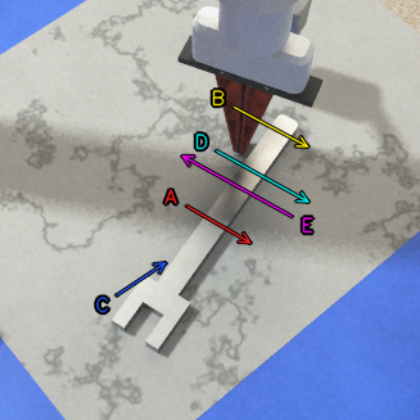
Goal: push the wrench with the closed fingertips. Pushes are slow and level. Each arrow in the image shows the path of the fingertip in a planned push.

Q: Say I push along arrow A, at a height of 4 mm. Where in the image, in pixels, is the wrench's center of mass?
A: (209, 232)

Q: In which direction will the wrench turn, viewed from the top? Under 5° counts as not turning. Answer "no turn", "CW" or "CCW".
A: CW
